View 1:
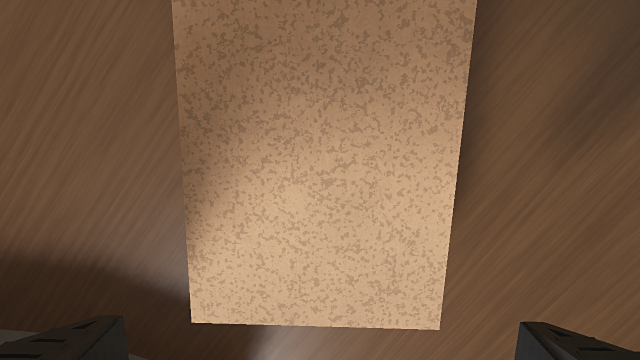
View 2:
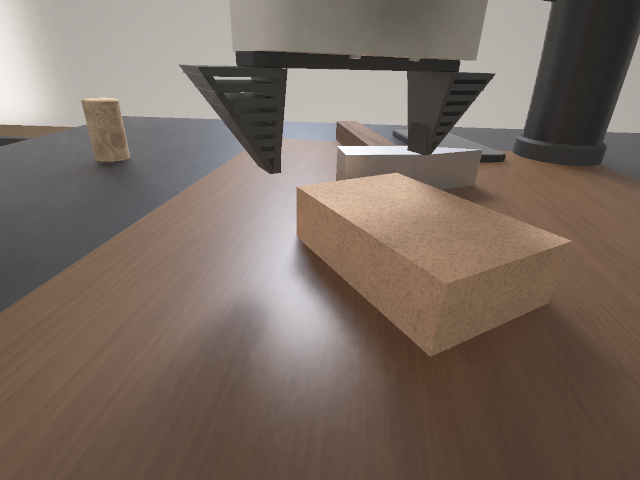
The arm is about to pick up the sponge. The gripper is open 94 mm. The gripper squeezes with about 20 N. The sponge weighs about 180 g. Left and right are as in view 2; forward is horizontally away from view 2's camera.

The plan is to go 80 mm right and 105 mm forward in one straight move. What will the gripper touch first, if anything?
Nothing
